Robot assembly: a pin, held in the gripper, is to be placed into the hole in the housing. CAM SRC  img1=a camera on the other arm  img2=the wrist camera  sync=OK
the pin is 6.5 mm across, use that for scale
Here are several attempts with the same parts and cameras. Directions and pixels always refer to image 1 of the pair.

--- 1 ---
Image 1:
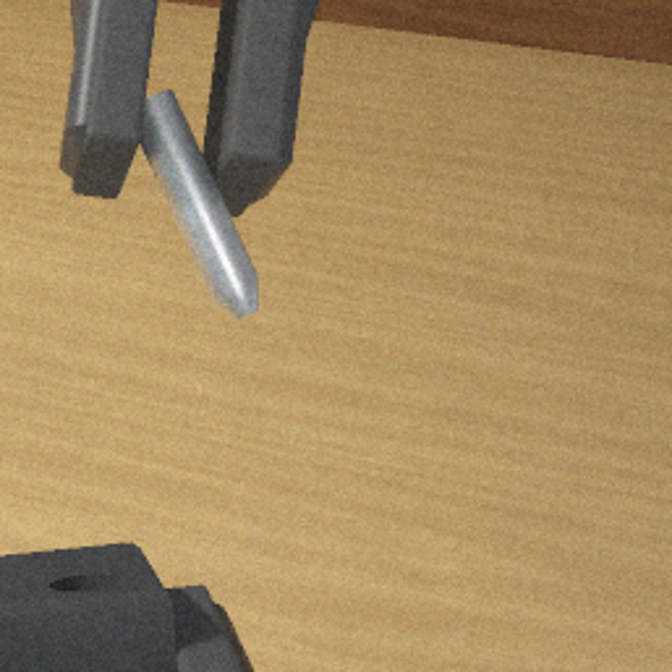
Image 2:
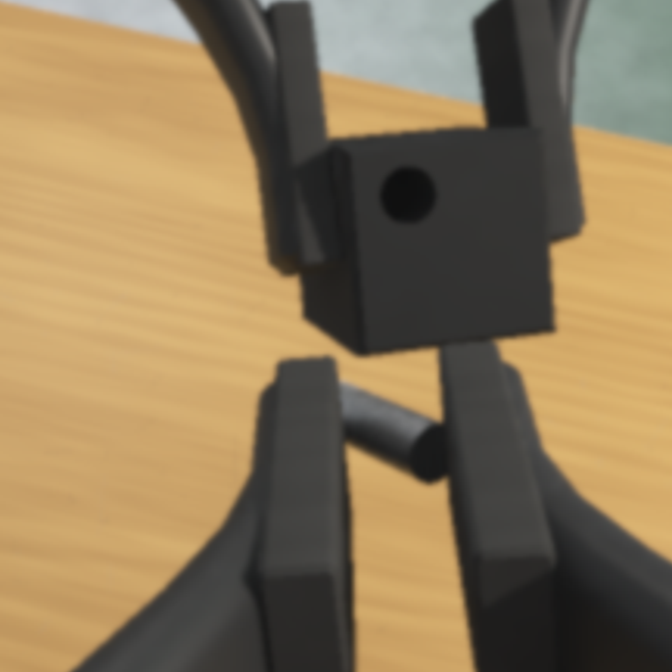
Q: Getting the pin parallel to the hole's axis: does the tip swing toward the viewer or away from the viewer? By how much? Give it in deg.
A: 3.5° away
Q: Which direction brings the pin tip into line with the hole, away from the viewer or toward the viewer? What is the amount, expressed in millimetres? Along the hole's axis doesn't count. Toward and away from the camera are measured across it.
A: 22 mm toward
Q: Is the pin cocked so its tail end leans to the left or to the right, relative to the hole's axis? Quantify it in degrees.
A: 20.1° left
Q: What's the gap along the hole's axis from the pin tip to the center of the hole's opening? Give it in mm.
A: 29 mm

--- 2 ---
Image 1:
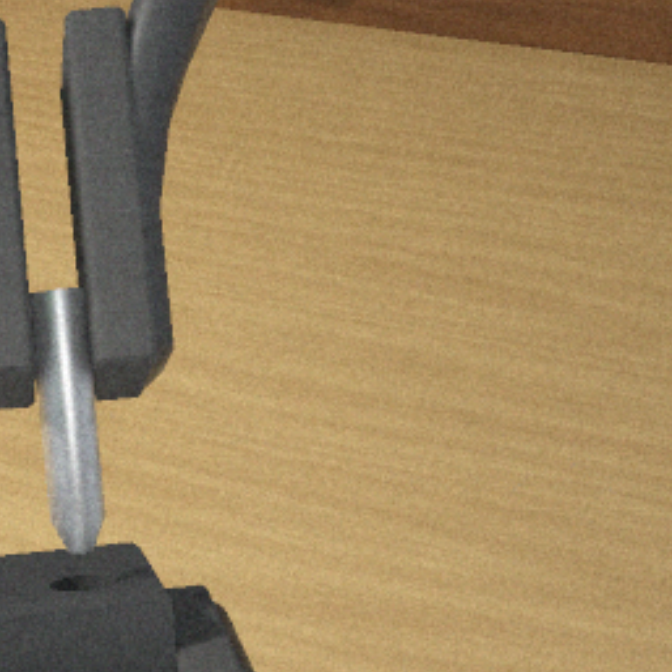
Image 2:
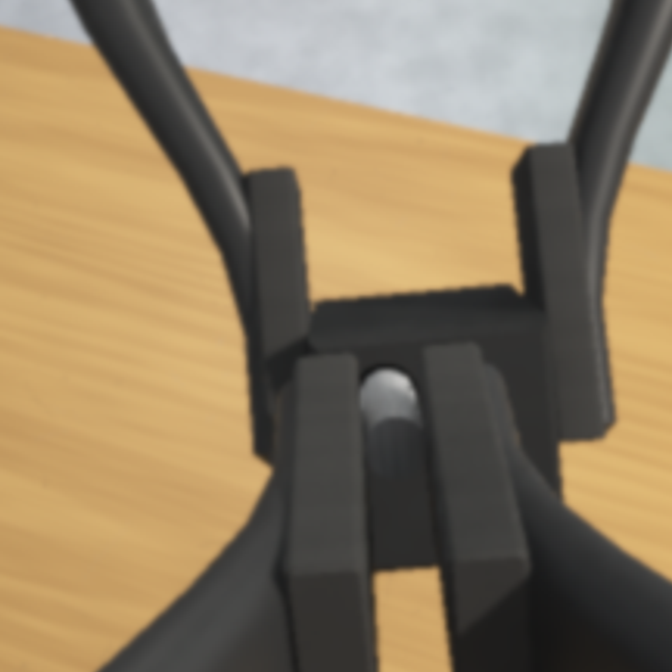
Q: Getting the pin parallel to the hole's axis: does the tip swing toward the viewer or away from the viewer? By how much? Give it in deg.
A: 0.0°
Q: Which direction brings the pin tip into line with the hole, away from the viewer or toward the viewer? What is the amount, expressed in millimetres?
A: 2 mm away
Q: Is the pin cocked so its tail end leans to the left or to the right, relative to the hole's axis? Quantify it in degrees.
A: 0.0°
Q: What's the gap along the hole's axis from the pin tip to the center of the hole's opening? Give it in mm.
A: 4 mm

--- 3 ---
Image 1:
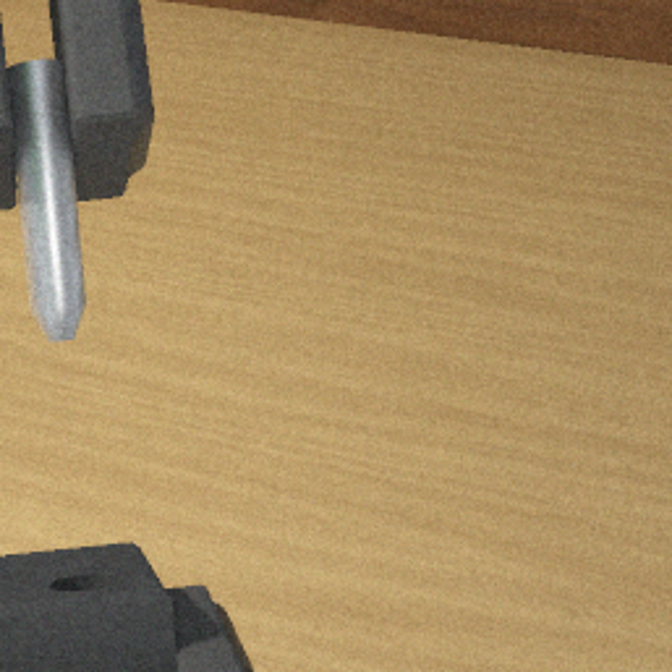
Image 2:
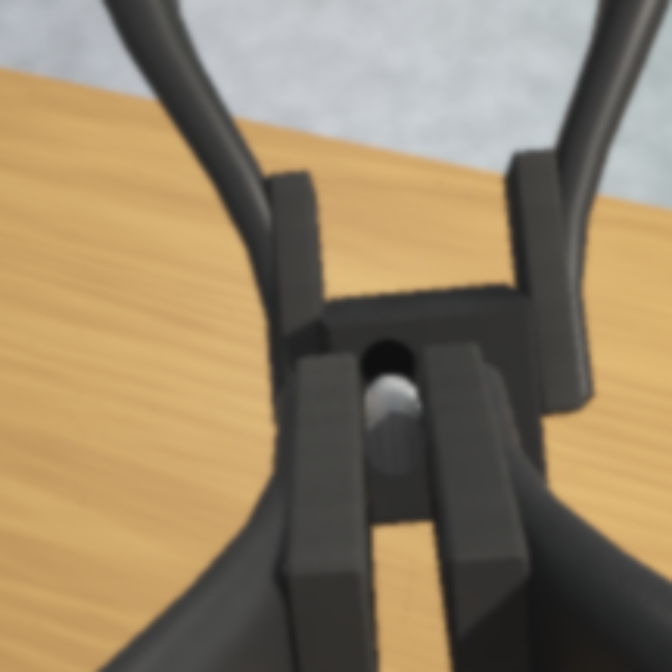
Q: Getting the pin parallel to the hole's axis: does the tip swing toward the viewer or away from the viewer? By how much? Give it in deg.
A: 0.1° toward
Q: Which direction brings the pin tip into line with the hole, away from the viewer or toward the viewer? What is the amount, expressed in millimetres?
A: 0 mm
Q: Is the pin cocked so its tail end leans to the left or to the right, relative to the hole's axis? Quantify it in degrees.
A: 0.0°
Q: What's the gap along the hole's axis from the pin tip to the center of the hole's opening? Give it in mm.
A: 29 mm

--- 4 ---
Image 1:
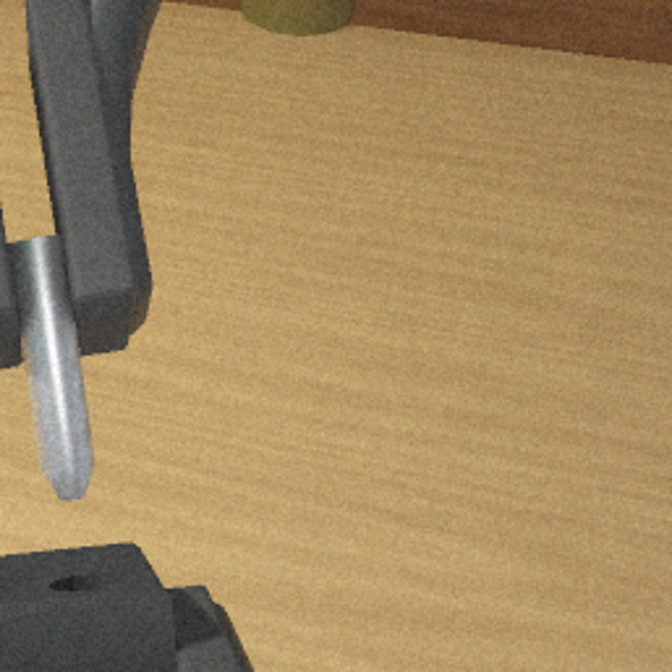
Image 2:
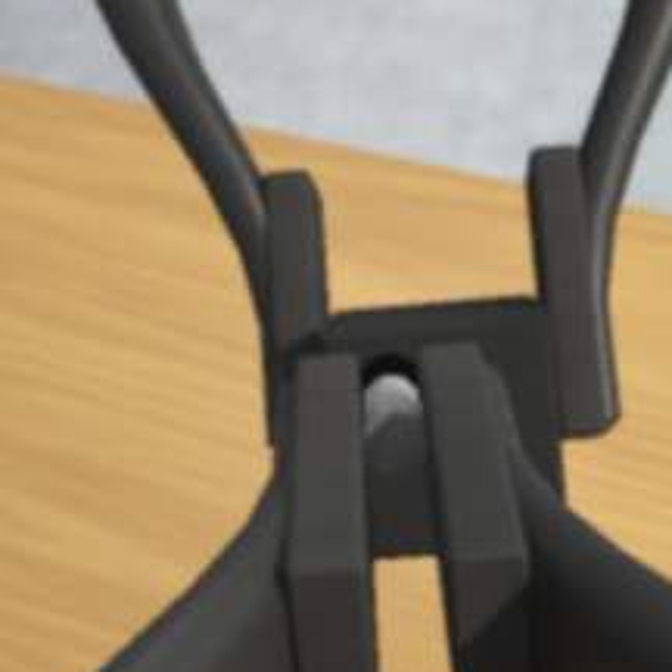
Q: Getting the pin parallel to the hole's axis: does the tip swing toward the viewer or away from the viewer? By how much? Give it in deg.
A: 1.2° away
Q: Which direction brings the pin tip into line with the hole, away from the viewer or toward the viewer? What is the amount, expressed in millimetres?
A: 0 mm
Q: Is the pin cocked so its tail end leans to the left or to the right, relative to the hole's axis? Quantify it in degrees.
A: 2.7° left
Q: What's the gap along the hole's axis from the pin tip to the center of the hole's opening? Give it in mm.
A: 10 mm

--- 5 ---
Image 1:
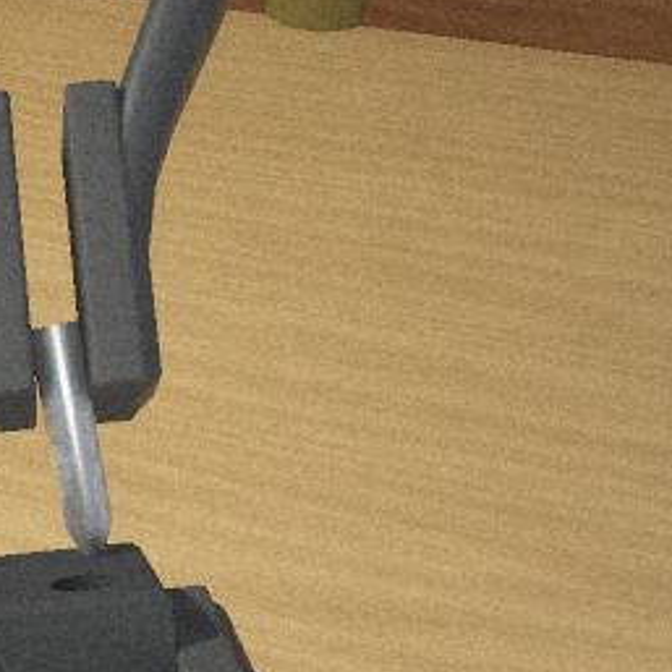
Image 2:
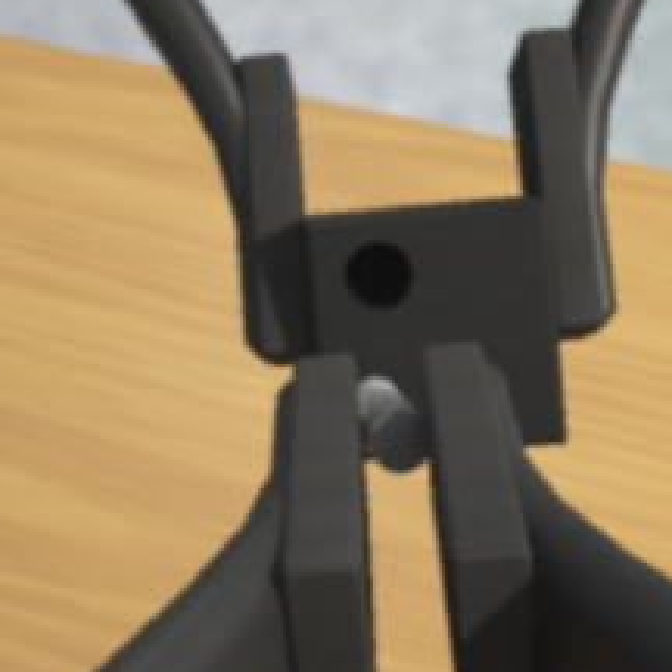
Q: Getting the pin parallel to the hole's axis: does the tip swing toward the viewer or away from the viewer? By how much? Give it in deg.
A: 0.5° toward
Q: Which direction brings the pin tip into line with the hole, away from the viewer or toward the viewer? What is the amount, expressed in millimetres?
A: 15 mm toward
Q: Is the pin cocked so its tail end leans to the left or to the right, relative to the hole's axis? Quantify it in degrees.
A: 4.8° left
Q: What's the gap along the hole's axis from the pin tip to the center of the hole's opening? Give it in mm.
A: 0 mm

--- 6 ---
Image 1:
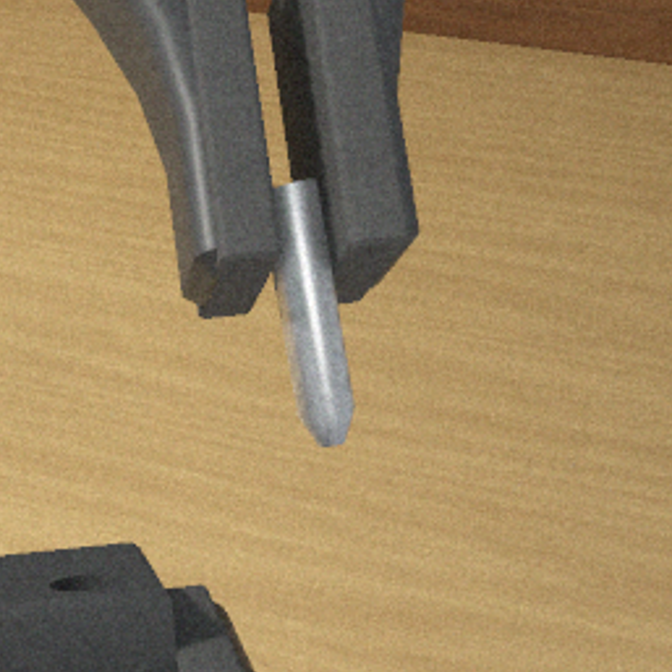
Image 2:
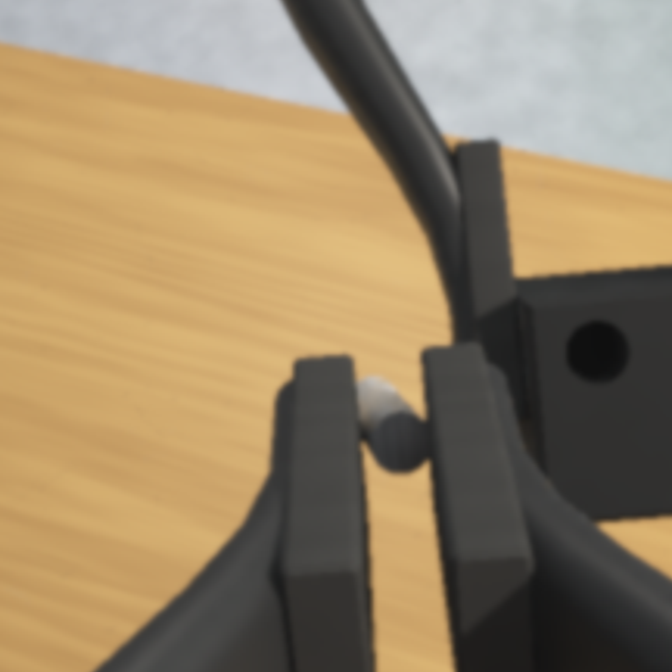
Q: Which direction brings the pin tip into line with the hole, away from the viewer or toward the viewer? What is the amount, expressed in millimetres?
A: 6 mm toward
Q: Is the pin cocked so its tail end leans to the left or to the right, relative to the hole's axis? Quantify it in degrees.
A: 6.3° left
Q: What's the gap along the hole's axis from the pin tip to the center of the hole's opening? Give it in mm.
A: 13 mm
